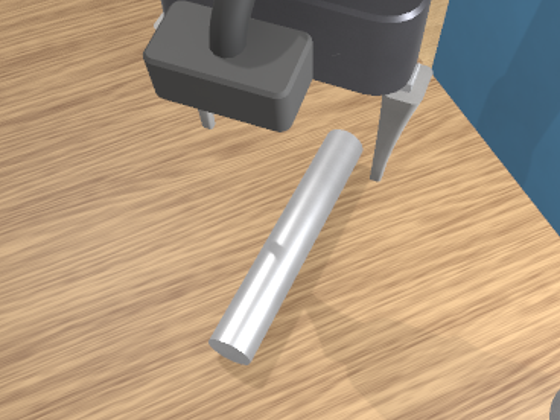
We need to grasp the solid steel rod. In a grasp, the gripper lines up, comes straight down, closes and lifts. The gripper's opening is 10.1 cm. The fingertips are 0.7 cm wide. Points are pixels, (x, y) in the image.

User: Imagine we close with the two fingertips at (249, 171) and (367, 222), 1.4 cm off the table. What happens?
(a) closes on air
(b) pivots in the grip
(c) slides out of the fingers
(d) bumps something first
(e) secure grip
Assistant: b
